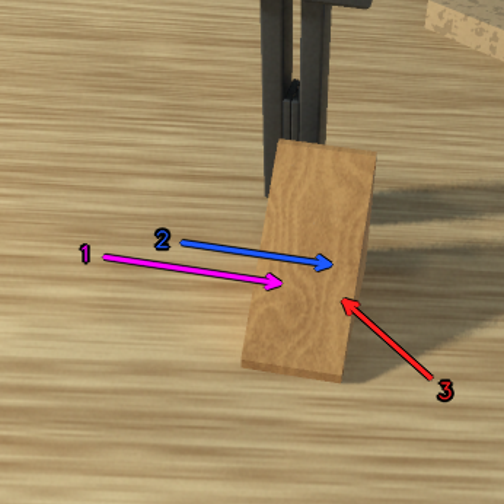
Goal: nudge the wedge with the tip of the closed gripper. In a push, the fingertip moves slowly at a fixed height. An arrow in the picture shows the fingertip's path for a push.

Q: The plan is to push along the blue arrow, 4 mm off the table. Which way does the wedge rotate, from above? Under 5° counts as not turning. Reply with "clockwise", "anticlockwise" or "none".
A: clockwise
